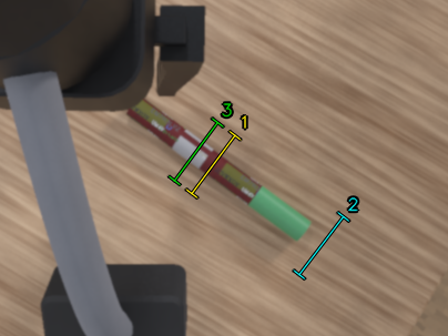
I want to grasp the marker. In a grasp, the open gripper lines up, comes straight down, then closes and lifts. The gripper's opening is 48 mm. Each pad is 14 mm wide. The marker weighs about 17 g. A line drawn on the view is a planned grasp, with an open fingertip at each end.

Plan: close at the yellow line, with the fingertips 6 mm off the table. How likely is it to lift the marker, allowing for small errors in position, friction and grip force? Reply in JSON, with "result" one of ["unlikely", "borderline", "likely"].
{"result": "likely"}
